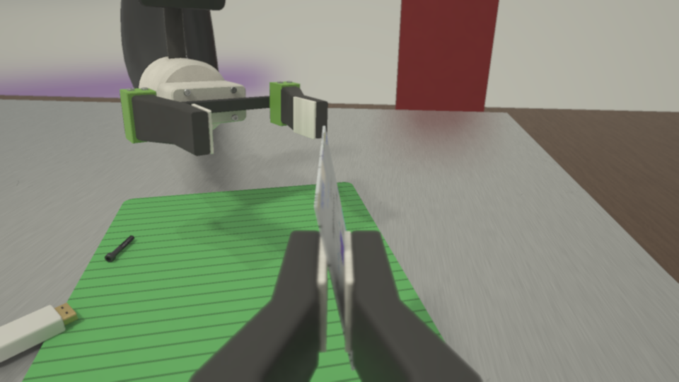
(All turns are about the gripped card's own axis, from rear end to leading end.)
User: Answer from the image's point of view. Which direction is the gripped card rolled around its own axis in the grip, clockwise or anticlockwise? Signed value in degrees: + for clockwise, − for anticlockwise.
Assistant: -10.9
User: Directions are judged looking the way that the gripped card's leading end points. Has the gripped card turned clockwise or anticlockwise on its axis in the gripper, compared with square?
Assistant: Anticlockwise
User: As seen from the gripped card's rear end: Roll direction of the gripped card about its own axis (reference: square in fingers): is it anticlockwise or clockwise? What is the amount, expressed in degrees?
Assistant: 10.9 deg anticlockwise
